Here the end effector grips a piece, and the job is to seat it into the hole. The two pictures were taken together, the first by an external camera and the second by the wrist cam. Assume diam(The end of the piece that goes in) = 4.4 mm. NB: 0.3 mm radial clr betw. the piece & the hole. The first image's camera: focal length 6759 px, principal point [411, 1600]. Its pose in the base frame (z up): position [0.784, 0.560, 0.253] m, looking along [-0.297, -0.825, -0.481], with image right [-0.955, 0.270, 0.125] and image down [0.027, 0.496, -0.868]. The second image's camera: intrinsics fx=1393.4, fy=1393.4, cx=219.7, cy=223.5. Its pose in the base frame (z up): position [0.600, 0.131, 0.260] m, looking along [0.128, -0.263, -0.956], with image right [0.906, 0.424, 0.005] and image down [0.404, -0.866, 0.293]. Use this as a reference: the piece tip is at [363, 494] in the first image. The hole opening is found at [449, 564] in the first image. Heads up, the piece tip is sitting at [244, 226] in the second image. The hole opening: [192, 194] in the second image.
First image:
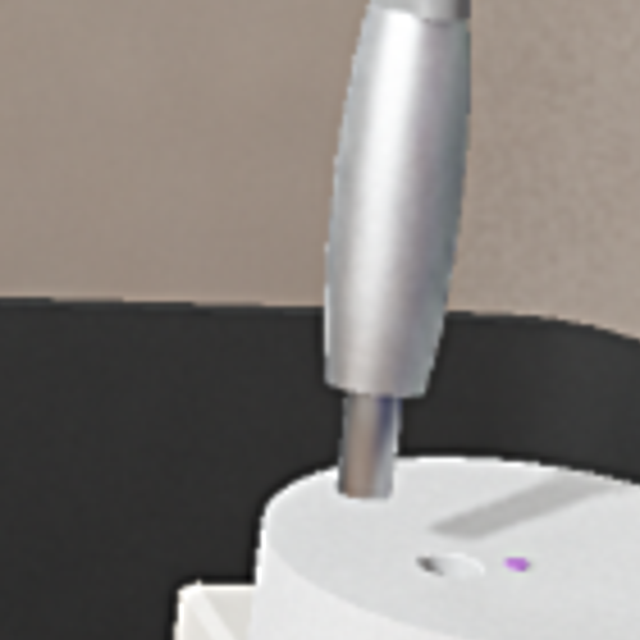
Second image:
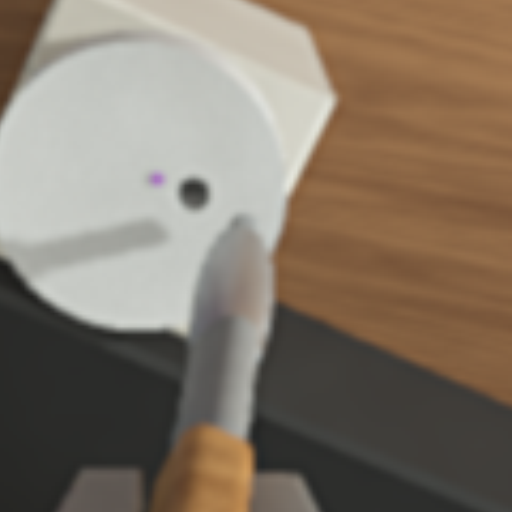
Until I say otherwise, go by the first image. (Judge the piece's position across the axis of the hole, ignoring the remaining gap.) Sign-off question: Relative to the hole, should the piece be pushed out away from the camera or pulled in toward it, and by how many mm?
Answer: Out away from the camera, 2.8 mm

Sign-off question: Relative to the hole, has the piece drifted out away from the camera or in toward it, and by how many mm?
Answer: In toward the camera, 2.8 mm

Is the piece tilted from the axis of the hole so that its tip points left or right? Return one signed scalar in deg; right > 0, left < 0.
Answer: 1

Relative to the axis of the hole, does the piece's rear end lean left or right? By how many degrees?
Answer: left, 1°

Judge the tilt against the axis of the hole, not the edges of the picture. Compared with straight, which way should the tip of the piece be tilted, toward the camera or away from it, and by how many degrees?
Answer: Away from the camera, 8°

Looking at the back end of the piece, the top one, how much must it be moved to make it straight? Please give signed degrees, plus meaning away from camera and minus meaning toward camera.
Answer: -8°

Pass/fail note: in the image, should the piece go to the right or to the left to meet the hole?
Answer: To the right
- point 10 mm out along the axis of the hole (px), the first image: [466, 444]
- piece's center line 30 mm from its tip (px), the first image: [407, 108]
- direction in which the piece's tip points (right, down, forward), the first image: [-0.12, 0.93, 0.35]
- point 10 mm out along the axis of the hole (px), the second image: [191, 214]
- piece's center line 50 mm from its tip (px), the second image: [213, 412]
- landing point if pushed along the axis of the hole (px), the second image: [243, 215]
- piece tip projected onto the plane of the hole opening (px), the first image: [354, 564]
